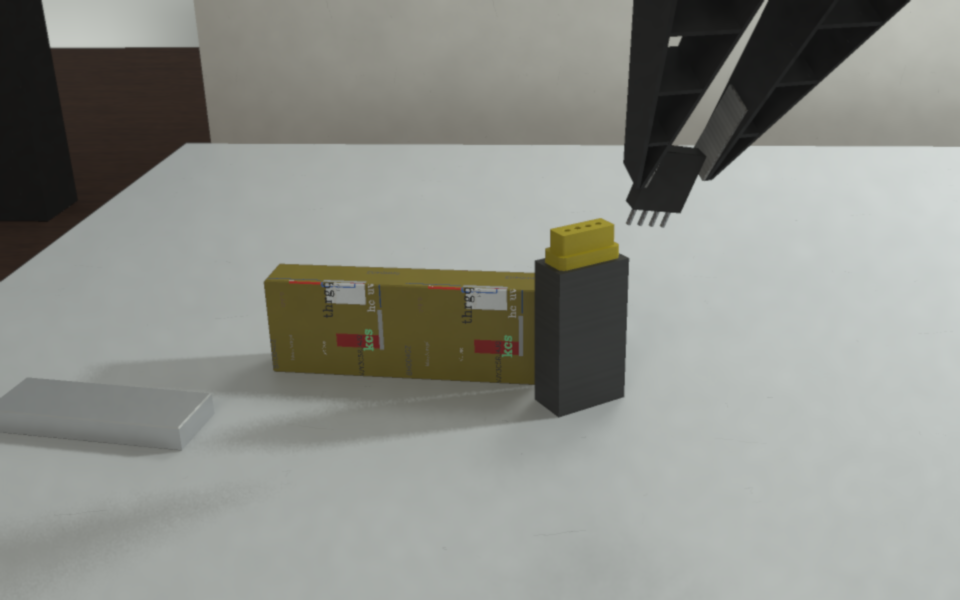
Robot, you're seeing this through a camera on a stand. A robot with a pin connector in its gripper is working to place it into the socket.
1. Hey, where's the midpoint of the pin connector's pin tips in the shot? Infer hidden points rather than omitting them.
(645, 225)

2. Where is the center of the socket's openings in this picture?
(582, 226)

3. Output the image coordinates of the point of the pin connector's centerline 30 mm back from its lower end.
(676, 154)

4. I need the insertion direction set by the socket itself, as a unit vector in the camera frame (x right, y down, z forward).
[0.02, 0.92, 0.40]

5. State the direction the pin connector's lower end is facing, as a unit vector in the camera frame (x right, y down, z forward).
[-0.29, 0.80, 0.53]

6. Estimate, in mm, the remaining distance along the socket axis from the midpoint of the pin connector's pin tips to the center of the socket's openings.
12.4 mm

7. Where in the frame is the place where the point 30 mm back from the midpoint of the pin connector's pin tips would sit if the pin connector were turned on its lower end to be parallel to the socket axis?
(648, 146)

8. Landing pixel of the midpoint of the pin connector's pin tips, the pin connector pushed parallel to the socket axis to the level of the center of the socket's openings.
(643, 256)

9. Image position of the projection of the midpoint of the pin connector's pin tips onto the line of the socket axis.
(582, 197)

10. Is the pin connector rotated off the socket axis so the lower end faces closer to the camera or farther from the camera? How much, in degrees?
Farther, 7.7°

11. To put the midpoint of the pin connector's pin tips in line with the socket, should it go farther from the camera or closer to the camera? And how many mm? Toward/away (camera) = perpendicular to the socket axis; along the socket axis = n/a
Farther, 32.1 mm

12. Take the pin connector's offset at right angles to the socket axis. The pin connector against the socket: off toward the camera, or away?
toward the camera

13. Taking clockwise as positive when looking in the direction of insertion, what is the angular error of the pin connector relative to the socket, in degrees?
7.4°

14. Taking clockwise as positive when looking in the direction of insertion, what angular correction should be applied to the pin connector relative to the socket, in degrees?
-7.4°

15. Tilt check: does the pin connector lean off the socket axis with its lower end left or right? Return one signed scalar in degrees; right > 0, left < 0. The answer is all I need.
-19.0

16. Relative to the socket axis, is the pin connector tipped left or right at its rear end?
Right
